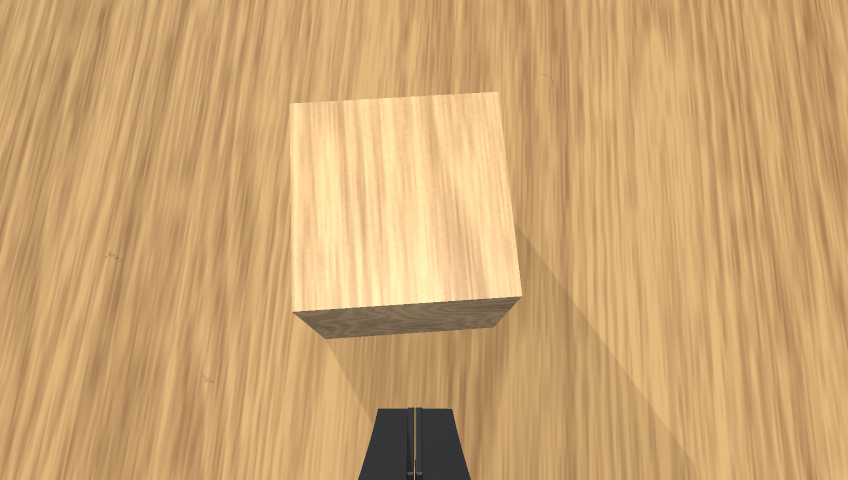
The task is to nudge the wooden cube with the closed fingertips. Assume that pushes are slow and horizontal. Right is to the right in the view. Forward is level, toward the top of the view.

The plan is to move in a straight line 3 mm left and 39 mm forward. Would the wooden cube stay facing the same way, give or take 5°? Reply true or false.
true

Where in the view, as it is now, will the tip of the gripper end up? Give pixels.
[404, 252]

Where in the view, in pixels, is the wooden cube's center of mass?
[403, 228]
